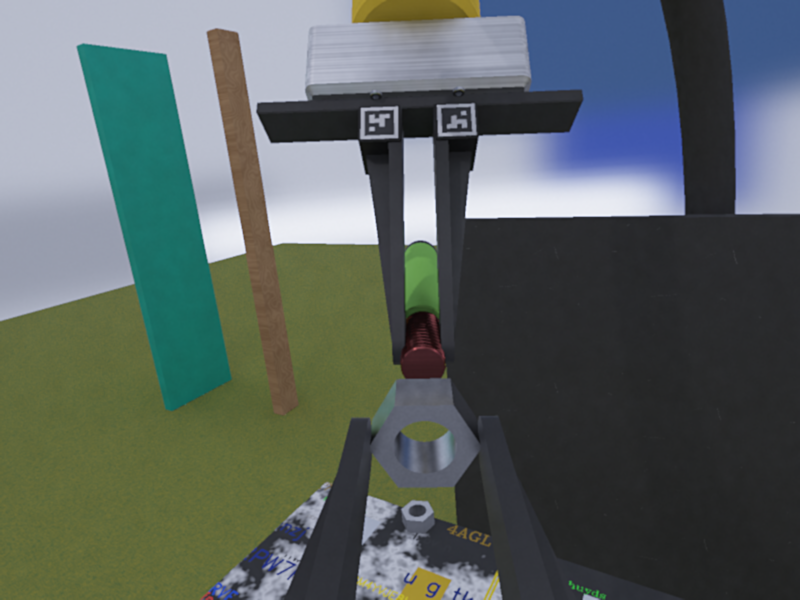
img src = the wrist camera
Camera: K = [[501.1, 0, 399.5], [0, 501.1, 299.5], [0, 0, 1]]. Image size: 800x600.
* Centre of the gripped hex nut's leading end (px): [424, 417]
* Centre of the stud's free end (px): [423, 367]
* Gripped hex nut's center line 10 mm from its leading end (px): [424, 439]
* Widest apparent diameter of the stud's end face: 42 px
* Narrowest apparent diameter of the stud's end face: 37 px
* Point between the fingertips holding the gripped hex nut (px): [424, 429]
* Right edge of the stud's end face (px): [444, 367]
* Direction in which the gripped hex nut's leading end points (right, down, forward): [0.03, -0.36, 0.93]
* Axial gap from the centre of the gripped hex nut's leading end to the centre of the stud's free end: 30 mm
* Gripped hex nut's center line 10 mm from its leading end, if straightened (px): [424, 439]
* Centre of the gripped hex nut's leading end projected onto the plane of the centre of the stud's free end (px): [423, 367]
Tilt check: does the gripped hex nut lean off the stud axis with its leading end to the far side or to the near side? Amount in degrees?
0°
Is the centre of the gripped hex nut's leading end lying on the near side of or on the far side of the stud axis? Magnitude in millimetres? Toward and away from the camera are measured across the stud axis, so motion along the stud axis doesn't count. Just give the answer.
0 mm
